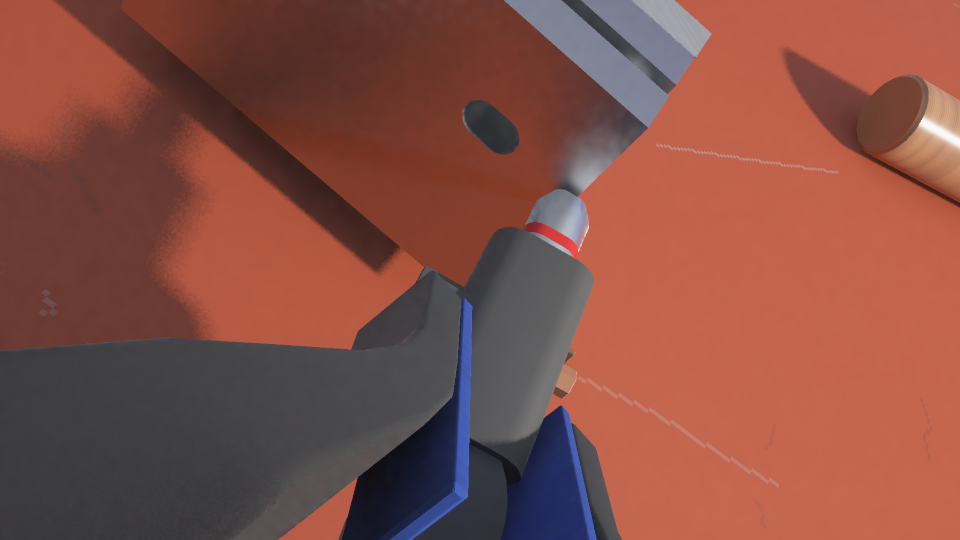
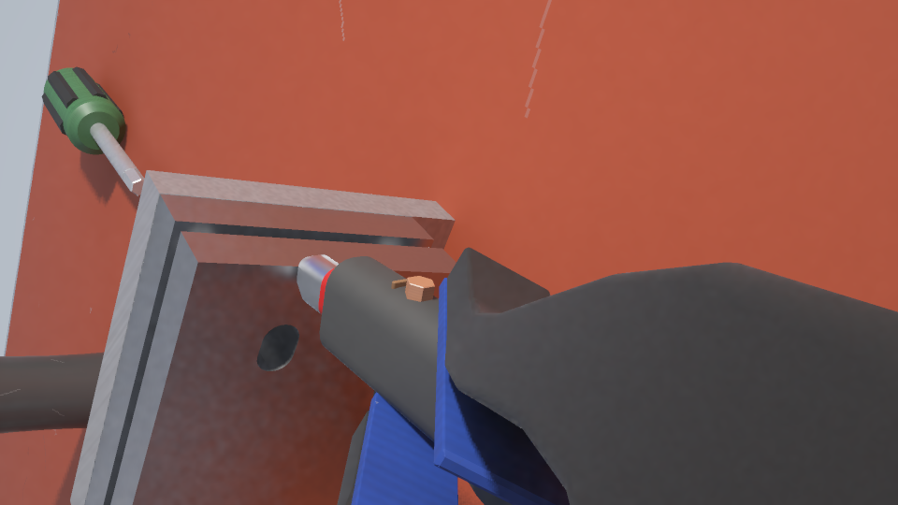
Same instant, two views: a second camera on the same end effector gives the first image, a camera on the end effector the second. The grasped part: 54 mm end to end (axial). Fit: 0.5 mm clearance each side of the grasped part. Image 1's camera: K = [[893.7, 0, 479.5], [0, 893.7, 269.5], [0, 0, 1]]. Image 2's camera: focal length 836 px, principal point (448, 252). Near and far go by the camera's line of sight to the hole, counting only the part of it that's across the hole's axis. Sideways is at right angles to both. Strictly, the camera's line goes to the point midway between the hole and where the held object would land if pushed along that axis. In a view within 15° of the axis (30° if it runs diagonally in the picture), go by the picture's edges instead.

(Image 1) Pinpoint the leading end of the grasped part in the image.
(568, 201)

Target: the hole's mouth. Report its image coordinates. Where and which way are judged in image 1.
(490, 127)

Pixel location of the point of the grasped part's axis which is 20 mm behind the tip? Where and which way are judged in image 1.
(512, 324)

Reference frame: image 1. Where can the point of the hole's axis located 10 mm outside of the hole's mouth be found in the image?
(453, 168)

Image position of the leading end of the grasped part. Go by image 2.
(306, 271)

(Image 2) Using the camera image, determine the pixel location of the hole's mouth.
(278, 348)

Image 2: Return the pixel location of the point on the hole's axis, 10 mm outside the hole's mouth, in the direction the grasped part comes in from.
(304, 392)

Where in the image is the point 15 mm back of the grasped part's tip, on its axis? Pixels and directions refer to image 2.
(369, 318)

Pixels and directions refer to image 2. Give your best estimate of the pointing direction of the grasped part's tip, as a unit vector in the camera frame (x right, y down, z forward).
[-0.64, -0.37, 0.67]

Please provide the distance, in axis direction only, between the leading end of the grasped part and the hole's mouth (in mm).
1

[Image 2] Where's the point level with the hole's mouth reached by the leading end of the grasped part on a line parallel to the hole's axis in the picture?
(305, 269)

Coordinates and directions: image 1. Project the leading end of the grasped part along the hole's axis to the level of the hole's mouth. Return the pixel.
(570, 198)

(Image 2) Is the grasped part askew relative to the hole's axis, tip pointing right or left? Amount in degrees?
11° left

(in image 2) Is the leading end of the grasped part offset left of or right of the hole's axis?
Right

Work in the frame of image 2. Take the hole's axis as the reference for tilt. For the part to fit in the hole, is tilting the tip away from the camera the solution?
No

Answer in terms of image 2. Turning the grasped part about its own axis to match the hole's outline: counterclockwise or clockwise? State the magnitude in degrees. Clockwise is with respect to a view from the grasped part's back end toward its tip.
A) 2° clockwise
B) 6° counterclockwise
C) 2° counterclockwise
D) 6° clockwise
D

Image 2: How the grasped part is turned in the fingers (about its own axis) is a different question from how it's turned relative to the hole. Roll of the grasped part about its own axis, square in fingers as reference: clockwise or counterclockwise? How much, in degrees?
18° counterclockwise

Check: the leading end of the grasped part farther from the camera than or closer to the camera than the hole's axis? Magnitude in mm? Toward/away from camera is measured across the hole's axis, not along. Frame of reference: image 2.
10 mm closer

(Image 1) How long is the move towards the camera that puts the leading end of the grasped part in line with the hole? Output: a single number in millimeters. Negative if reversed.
1

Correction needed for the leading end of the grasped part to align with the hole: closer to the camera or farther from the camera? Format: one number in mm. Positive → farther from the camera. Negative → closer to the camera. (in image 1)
-1
